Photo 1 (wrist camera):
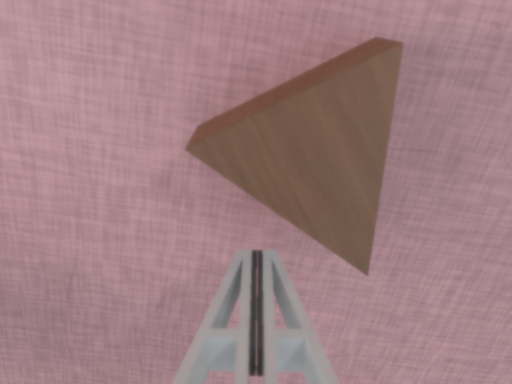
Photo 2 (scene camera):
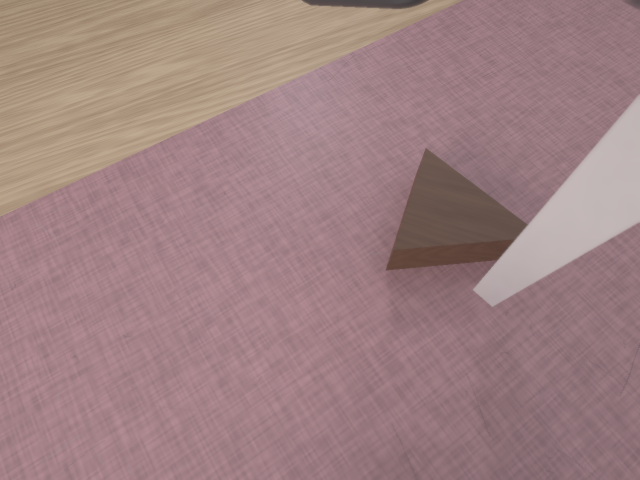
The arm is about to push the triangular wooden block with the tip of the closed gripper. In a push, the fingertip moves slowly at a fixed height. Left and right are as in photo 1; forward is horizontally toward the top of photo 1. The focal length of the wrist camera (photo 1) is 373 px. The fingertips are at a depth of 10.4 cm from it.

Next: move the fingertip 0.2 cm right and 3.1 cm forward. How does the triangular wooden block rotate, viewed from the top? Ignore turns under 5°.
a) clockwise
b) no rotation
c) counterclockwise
a

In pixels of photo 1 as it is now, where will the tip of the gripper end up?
[266, 159]

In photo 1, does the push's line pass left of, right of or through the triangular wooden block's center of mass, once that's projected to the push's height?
Left of it
